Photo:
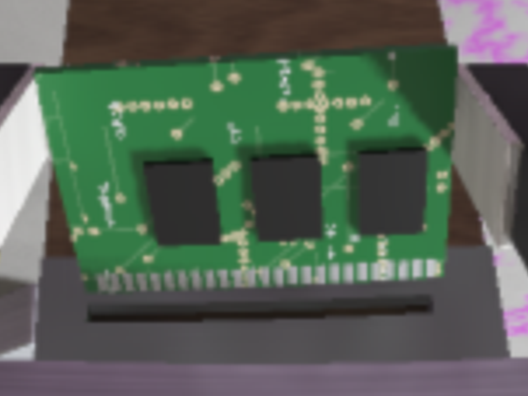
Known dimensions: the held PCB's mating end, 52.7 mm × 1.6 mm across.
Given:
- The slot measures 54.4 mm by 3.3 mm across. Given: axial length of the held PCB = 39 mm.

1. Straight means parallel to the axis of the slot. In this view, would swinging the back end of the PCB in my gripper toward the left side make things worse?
Yes

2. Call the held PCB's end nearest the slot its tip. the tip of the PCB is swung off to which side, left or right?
right

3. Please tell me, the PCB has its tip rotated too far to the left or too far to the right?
Too far to the right.

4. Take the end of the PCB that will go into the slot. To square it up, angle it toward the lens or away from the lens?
Away from the lens

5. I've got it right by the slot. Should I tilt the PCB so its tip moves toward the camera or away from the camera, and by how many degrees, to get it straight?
Tip away from the camera, 19°

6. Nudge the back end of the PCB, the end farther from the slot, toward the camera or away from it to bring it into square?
Toward the camera

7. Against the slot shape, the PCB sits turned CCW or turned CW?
CW

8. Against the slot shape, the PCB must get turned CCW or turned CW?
CCW

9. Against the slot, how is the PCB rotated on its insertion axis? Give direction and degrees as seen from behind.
Clockwise 2°
